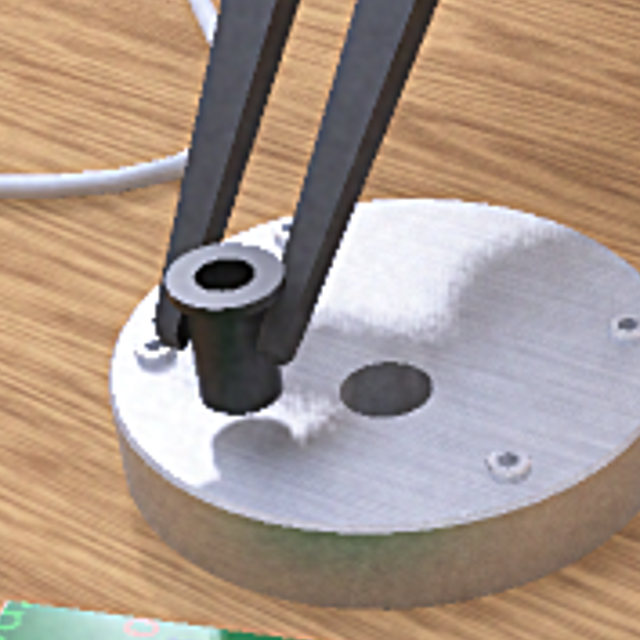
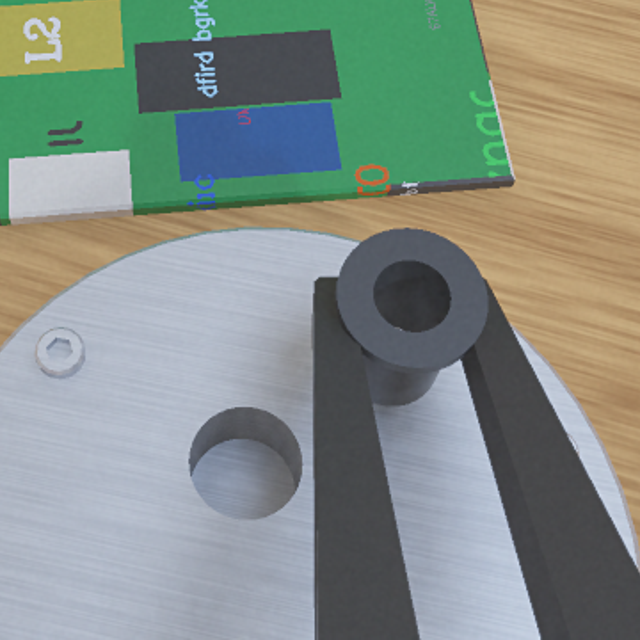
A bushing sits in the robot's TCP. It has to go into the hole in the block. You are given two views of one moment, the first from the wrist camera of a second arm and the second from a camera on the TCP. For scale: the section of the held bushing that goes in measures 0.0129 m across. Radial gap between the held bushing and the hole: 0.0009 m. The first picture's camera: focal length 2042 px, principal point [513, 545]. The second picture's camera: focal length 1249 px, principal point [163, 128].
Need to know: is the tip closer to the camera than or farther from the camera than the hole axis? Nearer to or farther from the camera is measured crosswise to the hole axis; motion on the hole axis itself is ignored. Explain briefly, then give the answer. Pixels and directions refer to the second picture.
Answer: The second picture: tip at [388, 358], hole at [245, 462]
The first picture: tip at [241, 390], hole at [386, 389]
Let g be the gap along the axis, d the offset away from the second picture's camera, and s the offset to the right in the second picture
s ≈ 14.4 mm
In the second picture it looks 15.4 mm out along the axis: 0.27 g + 0.95 d - 0.16 s = 15.4
In the first picture it looks 1.8 mm out along the axis: 0.81 g - 0.45 d + 0.38 s = 1.8
Solving: g = 5.0 mm, d = 17.2 mm
=> farther
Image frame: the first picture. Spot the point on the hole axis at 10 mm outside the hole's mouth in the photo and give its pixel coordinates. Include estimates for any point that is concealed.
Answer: [381, 336]
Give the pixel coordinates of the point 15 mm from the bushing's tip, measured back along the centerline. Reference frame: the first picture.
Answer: [229, 308]
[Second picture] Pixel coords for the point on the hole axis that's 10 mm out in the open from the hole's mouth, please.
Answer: [248, 439]
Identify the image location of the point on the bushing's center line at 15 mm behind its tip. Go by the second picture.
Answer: [404, 314]
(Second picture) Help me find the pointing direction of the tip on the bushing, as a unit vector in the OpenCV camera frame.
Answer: [0.03, 0.50, 0.86]
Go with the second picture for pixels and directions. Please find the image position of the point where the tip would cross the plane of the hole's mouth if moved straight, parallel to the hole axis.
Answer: [383, 371]
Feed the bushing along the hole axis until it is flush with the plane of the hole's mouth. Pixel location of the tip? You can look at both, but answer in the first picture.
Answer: [245, 416]
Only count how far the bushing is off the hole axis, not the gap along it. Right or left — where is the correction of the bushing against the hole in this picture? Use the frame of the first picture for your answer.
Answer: Right
